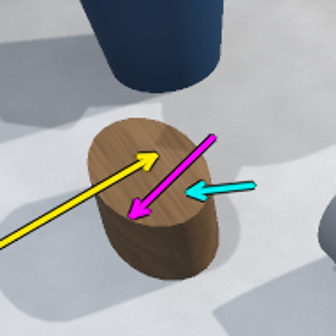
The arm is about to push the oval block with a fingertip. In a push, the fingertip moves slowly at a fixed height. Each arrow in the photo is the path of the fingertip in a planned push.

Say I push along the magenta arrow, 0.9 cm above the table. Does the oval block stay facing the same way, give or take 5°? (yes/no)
no
